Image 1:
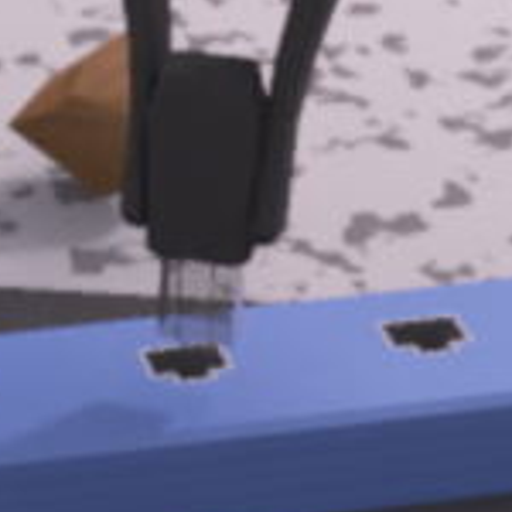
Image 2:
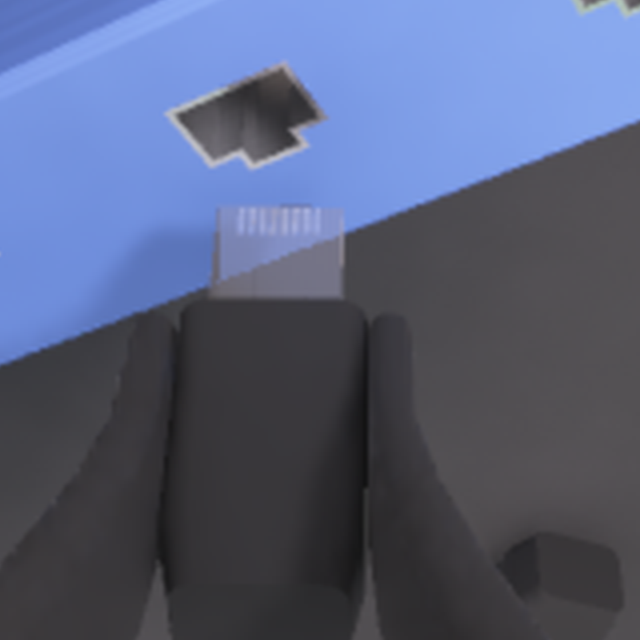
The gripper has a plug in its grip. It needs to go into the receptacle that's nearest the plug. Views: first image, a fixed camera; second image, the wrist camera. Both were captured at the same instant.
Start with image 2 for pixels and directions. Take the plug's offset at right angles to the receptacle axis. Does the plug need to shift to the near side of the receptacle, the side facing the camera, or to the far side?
near
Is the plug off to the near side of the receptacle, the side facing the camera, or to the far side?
far
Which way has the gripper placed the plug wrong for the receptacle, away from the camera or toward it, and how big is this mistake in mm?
Away from the camera, 6 mm.
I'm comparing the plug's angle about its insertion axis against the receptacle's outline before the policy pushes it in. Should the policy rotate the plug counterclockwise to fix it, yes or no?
Yes.
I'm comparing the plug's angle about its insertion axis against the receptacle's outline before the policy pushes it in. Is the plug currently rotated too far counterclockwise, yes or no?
No.
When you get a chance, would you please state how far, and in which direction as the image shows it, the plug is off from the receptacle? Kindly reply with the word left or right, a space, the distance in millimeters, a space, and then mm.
right 4 mm
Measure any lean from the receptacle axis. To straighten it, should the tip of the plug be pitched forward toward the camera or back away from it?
The tip should be pitched forward toward the camera.
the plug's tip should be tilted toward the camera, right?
yes
